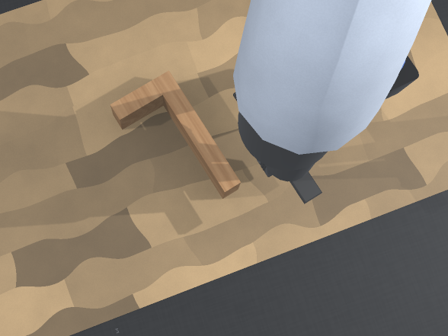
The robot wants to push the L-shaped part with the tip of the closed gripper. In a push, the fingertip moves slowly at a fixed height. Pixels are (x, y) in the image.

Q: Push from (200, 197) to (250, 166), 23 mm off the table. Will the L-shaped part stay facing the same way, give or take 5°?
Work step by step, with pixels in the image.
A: In the image, it goes mostly right.
The center of mass is at (180, 126).
The push's line passes below the center of mass.
Pushing right, below the center of mass, turns it counterclockwise.
Answer: No.
